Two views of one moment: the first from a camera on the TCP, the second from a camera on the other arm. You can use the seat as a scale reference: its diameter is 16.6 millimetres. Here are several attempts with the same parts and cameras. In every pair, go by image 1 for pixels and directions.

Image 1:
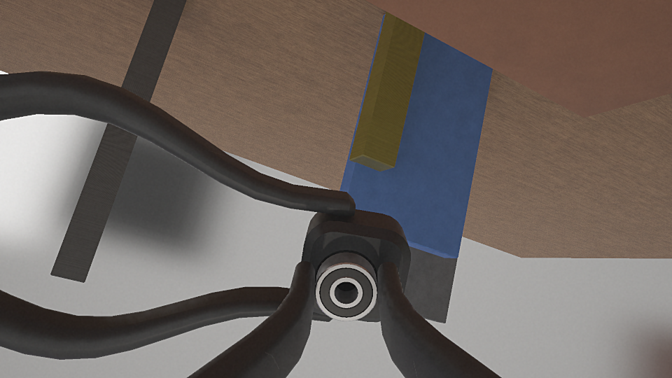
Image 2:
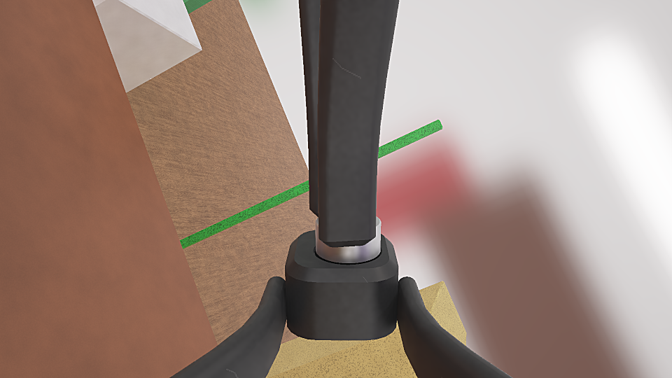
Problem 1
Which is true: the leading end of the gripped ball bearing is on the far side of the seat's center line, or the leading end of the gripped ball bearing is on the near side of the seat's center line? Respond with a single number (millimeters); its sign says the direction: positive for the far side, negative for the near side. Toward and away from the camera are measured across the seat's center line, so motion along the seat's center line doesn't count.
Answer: +0.1
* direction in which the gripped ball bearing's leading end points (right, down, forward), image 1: [0.02, -0.22, 0.97]
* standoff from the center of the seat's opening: 0.2 mm

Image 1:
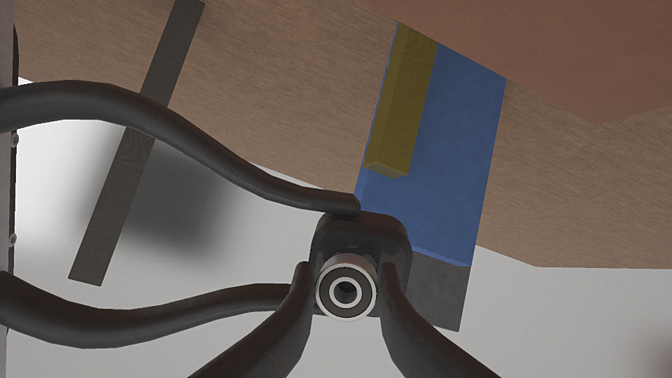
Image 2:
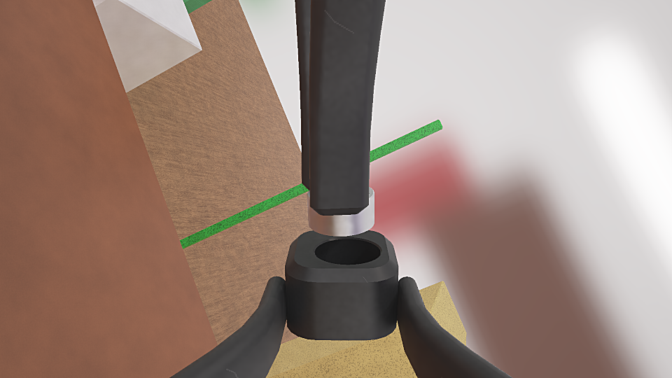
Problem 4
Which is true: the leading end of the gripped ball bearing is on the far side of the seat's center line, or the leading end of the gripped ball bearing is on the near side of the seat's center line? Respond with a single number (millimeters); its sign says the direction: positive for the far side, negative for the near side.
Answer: -1.7
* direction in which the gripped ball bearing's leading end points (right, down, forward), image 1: [0.12, -0.17, 0.98]
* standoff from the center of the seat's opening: 7.9 mm

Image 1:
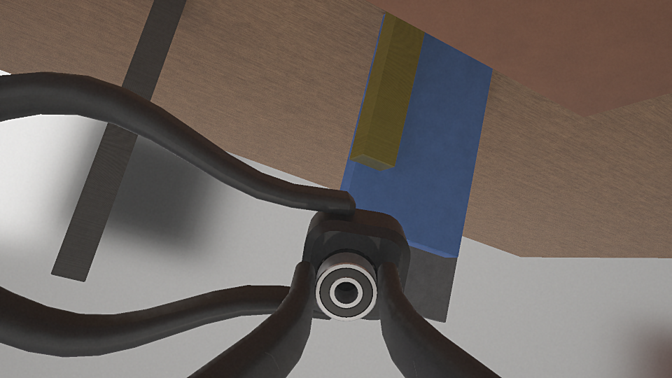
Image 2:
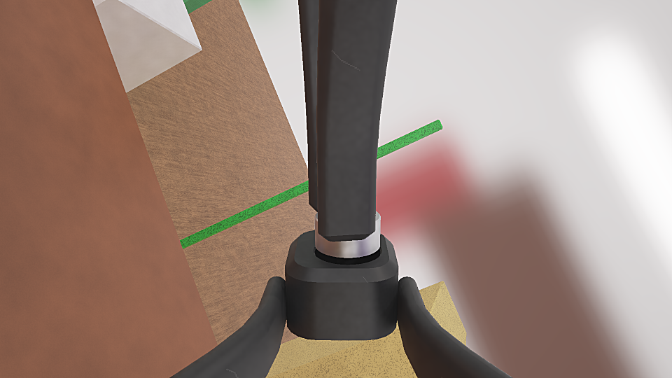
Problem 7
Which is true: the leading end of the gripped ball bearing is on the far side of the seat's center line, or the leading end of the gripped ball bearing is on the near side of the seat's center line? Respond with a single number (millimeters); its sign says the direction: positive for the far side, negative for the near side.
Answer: 0.0
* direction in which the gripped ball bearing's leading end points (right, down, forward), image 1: [0.02, -0.23, 0.97]
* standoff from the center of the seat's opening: 1.6 mm

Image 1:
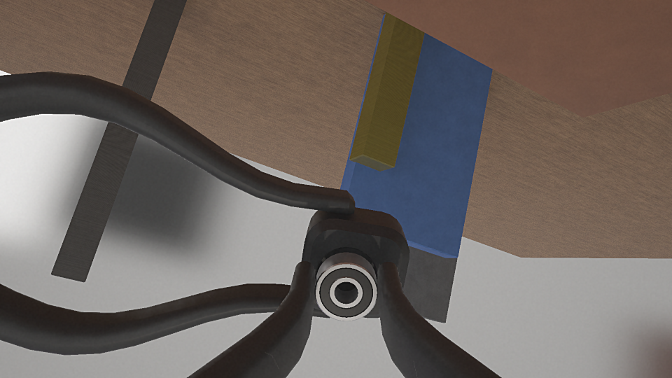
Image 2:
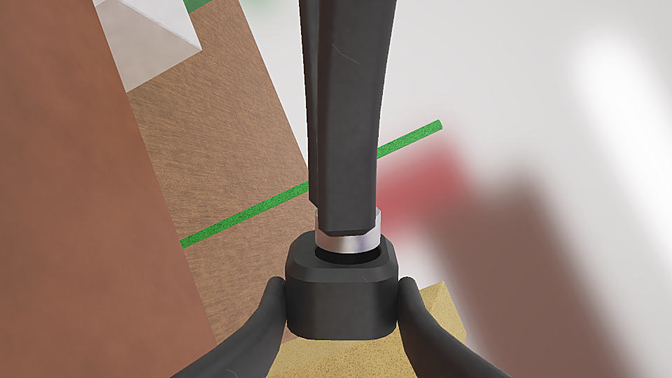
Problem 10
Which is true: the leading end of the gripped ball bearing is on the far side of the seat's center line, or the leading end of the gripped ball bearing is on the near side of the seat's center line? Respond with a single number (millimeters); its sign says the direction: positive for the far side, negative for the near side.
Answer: 0.0
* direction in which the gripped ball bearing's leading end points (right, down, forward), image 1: [0.02, -0.22, 0.97]
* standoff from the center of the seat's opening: 2.7 mm
